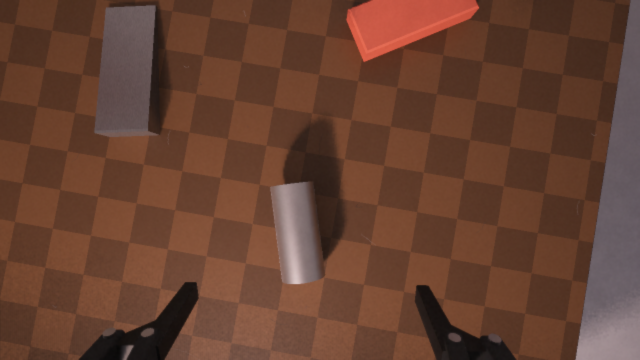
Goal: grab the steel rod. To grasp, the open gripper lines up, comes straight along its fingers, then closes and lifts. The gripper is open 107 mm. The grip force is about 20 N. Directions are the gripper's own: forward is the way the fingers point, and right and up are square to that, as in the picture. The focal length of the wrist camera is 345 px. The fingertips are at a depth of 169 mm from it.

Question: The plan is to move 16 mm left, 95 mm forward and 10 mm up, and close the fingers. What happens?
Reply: It slips out of the fingers as they lift.

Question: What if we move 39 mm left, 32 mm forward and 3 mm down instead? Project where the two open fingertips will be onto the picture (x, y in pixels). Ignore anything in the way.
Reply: [151, 260] and [333, 262]

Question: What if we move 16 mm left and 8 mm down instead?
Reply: [168, 303] and [382, 306]

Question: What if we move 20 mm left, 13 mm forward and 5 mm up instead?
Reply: [167, 266] and [371, 268]
